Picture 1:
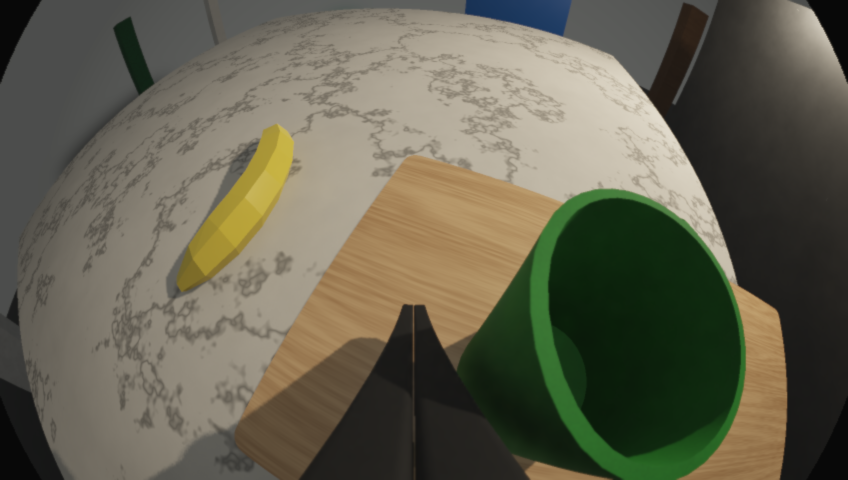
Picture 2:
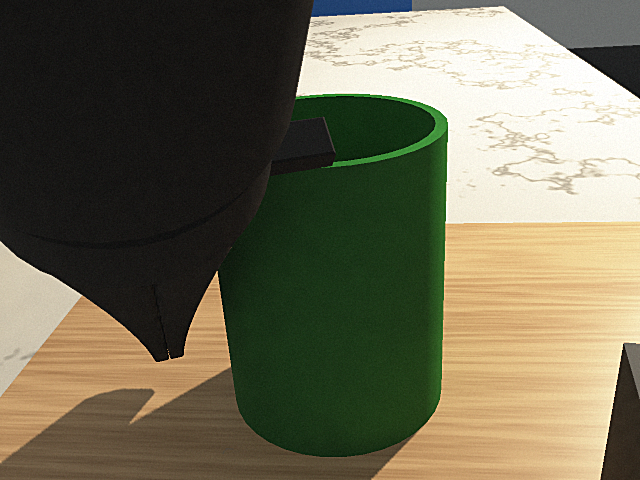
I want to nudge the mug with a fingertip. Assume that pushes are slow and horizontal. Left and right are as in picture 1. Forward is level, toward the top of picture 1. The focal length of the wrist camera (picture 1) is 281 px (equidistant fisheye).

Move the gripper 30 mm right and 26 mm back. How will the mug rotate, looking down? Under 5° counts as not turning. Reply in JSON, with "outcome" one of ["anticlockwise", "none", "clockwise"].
{"outcome": "anticlockwise"}

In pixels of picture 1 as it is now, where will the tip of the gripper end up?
(480, 374)

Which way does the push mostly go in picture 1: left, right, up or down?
right
